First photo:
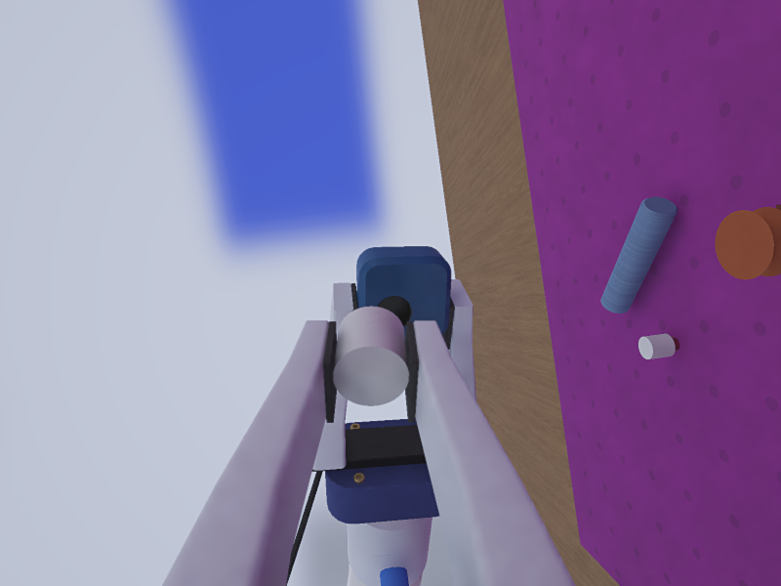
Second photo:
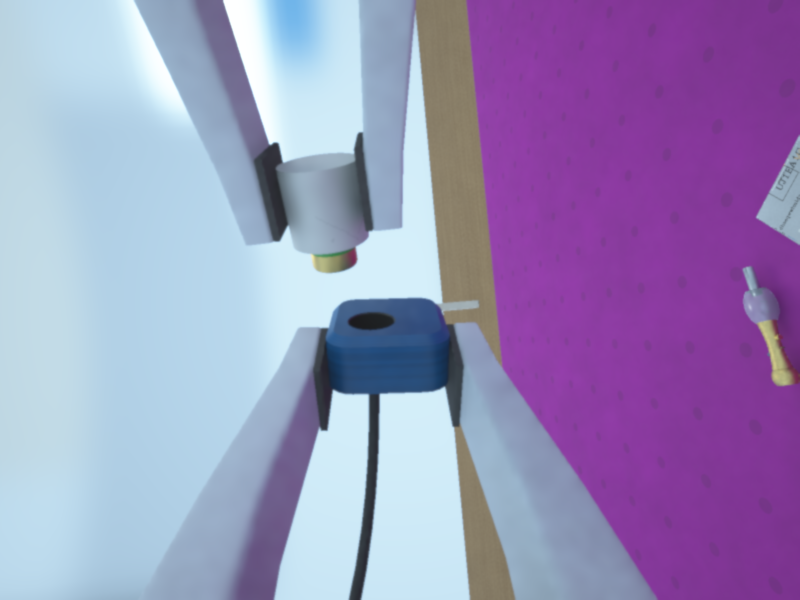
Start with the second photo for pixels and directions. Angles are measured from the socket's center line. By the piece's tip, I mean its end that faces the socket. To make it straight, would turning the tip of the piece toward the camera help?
Yes

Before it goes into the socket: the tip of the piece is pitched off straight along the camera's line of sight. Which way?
Away from the lens

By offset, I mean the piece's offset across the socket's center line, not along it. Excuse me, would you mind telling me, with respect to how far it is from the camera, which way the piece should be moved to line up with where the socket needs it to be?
Nearer the camera

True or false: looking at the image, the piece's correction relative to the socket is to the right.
True

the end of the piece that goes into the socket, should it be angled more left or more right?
left

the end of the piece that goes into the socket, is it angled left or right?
right

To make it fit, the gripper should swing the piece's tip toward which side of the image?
Left
